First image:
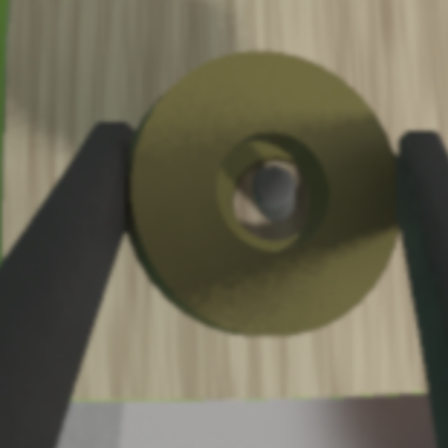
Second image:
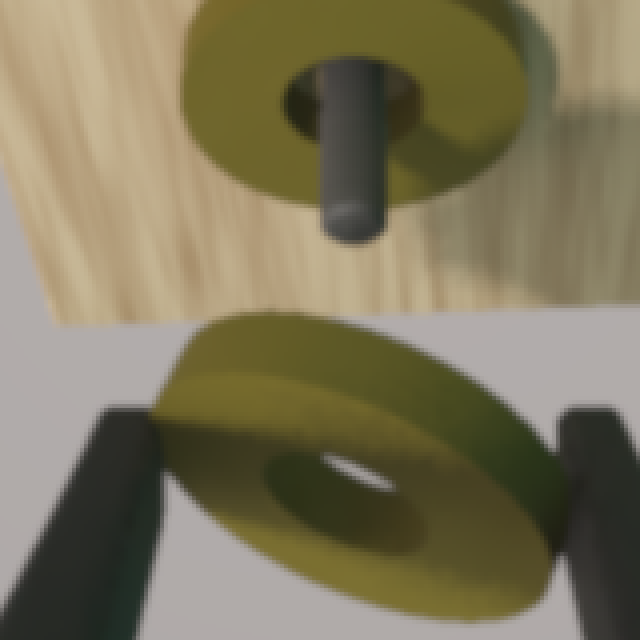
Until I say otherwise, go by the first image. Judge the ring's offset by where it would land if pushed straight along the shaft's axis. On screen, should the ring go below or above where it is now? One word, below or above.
above

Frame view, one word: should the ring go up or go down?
up

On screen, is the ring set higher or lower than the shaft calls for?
lower

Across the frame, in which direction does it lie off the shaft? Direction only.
left

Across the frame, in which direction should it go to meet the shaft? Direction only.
right

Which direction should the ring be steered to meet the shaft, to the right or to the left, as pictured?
It should be steered to the right.

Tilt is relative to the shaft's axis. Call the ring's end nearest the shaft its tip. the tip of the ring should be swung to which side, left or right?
right

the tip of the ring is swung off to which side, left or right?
left
